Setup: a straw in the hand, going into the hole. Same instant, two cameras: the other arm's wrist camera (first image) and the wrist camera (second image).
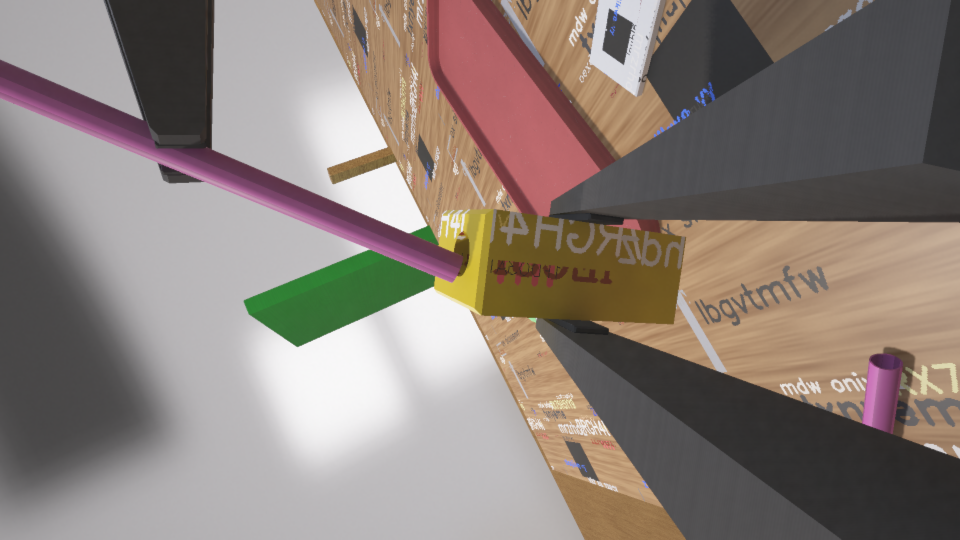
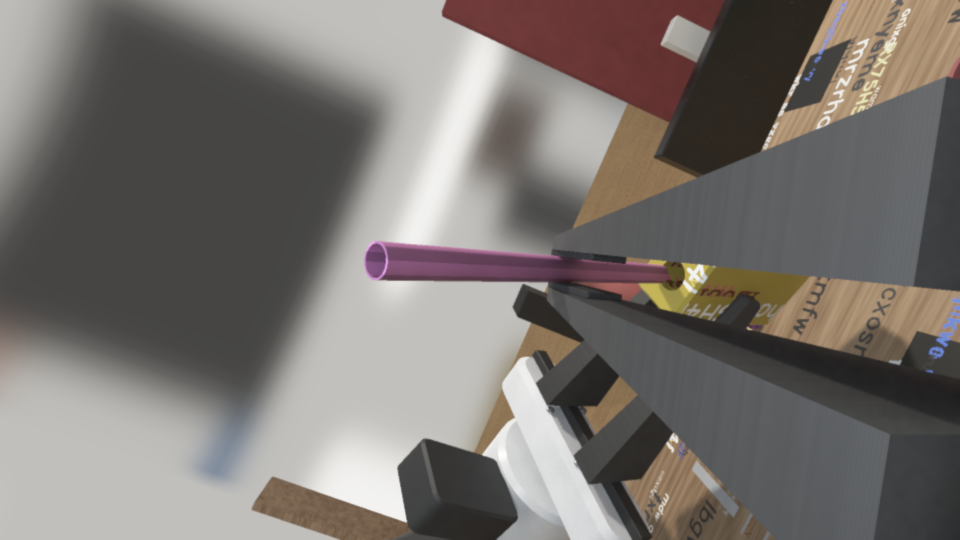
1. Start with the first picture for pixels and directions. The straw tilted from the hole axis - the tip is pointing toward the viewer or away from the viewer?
toward
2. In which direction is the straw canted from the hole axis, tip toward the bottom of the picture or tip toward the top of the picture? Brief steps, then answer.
Tip at (457, 269)
50 mm back along its center line: (278, 194)
If it were straight, that would be at (258, 252)
The difference has a component of 60.6 px toward the top of the picture
At about 4.08 px/mm, that's 60.6 / 4.08 = 14.9 mm
Its tail end leans asin(14.9 / 50) = 17° that way, so its tip points toward the bottom of the picture
Answer: down
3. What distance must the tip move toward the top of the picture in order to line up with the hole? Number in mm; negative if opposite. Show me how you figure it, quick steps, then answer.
Tip at (457, 269), hole at (461, 253)
Gap along the axis ≈ 1.8 mm
Pushed straight in, it lands at (463, 269)
Its miss has a component of 15.8 px toward the bottom of the picture
Scale that way ≈ 3.54 px/mm
Offset = 15.8 / 3.54 = 4.5 mm
Answer: 4.5
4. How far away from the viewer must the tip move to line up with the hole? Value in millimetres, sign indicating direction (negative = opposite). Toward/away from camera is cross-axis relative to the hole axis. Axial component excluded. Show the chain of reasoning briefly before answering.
The first picture: tip at (457, 269), hole at (461, 253)
The second picture: tip at (659, 274), hole at (672, 275)
Let g be the gap along the axis, d the offset away from the first picture's camera, and s the offset downward in the first picture
s ≈ 4.4 mm
In the first picture it looks 0.7 mm out along the axis: 0.94 g + 0.35 d - 0.01 s = 0.7
In the second picture it looks 0.0 mm across the axis (down is positive): -0.85 d - 0.53 s = 0.0
Solving: g = 1.8 mm, d = -2.7 mm
Answer: 2.7
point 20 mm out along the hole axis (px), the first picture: (391, 246)
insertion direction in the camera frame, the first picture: [0.91, 0.08, 0.40]
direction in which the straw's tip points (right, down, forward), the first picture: [0.90, 0.38, 0.23]
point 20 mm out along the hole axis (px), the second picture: (637, 272)
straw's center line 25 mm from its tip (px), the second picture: (633, 272)
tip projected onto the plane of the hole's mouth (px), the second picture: (662, 274)
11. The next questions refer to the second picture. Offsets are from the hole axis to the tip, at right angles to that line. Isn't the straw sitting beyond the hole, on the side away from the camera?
Yes
